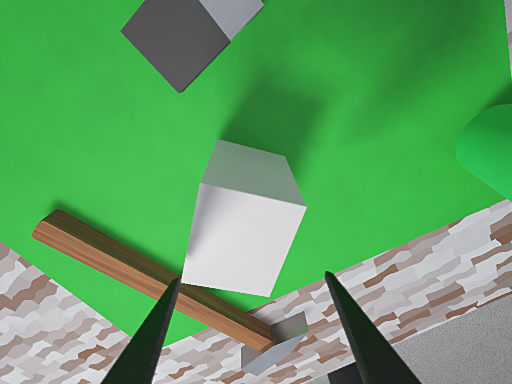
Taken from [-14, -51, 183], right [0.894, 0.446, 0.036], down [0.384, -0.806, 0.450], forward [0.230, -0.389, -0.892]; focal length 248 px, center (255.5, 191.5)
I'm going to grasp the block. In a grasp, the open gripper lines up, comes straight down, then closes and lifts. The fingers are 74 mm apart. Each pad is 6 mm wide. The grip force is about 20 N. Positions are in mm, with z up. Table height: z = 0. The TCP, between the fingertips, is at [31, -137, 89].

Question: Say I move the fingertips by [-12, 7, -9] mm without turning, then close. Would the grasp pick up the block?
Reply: No.
